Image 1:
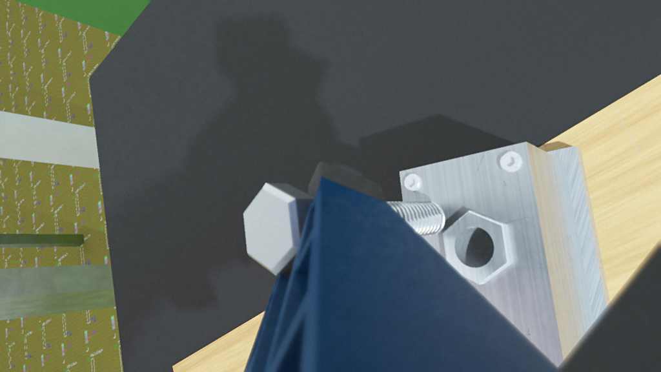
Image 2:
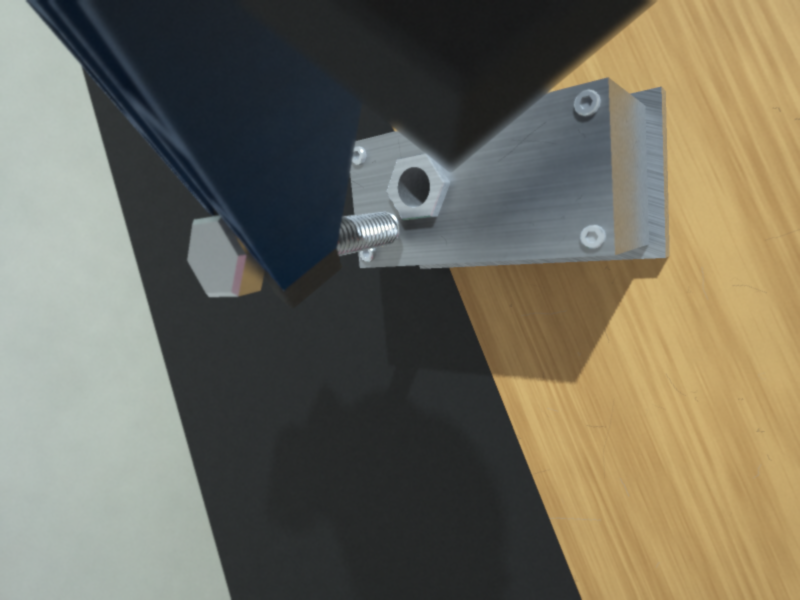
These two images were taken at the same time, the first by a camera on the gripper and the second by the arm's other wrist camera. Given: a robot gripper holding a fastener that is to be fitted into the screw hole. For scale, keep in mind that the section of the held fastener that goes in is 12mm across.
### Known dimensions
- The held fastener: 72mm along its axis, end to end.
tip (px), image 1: (430, 218)
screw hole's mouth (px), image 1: (473, 247)
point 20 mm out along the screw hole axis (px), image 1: (446, 248)
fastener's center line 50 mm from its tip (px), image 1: (332, 224)
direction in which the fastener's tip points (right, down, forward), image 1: [0.68, 0.02, 0.73]
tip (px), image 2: (386, 228)
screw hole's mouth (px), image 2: (413, 187)
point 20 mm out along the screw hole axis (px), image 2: (376, 185)
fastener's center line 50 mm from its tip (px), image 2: (282, 246)
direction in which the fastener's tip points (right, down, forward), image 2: [0.54, -0.22, 0.82]
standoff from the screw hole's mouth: 2.7 mm
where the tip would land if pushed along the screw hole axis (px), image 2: (391, 228)
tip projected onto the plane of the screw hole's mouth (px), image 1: (434, 218)

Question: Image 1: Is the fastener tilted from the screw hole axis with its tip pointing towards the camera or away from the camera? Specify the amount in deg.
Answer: towards, 3.1 degrees

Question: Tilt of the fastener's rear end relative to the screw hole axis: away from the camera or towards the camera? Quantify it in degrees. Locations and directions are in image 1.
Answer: away, 3.1 degrees

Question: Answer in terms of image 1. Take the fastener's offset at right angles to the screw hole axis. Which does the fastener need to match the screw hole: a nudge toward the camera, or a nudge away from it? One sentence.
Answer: It needs a nudge toward the camera.

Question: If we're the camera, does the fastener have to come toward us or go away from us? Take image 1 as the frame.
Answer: toward us

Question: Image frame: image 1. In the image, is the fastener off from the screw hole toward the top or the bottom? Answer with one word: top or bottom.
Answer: top

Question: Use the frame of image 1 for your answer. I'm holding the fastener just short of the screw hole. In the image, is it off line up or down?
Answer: up

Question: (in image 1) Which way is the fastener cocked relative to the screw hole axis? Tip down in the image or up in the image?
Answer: up

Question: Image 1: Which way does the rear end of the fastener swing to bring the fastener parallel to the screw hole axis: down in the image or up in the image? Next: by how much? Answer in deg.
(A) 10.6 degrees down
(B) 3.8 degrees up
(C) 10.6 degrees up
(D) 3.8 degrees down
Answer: B

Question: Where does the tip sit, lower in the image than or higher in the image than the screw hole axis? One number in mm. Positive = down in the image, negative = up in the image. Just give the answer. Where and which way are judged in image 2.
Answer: 13.8

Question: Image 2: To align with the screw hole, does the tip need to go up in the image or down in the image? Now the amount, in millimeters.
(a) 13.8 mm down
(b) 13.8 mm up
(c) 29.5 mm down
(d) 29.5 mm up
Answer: b
